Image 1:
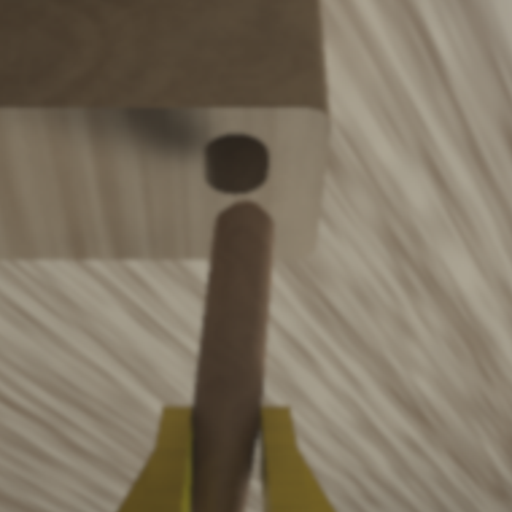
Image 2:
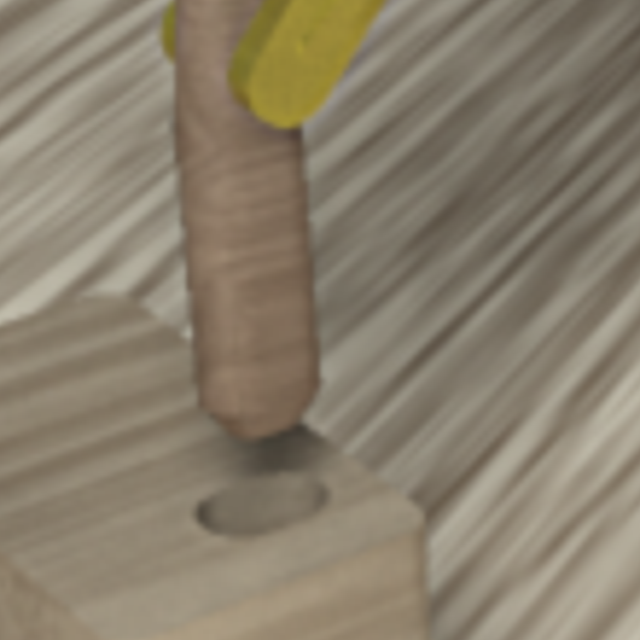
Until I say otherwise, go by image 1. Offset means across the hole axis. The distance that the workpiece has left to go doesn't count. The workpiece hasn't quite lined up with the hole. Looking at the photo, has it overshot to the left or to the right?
It has overshot to the right.
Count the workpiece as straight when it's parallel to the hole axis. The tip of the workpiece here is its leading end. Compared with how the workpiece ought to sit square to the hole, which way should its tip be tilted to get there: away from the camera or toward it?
Toward it
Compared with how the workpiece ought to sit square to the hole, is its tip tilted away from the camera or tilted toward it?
Away from the camera
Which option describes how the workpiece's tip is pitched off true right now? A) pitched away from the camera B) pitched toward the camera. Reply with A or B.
A
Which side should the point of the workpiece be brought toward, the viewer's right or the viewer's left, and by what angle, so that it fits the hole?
The viewer's left, 5°
